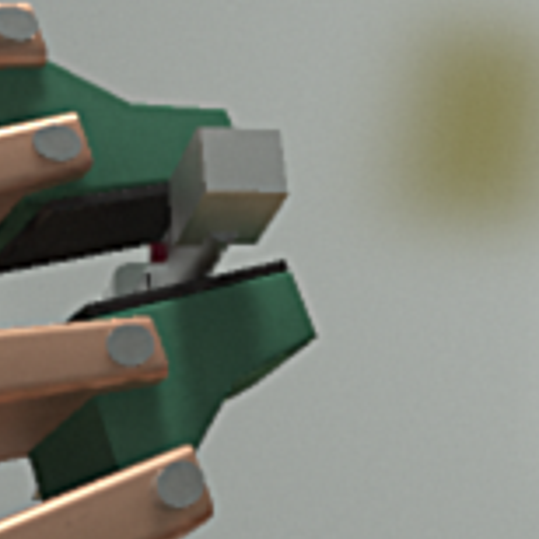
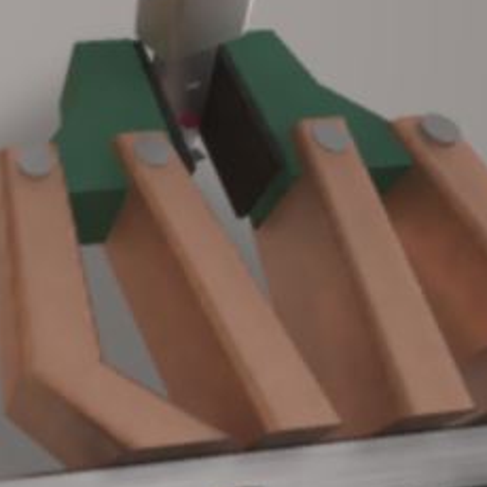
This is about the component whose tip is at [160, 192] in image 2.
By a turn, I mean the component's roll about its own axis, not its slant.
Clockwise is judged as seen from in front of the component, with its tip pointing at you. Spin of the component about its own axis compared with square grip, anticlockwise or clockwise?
clockwise
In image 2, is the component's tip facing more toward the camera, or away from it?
away
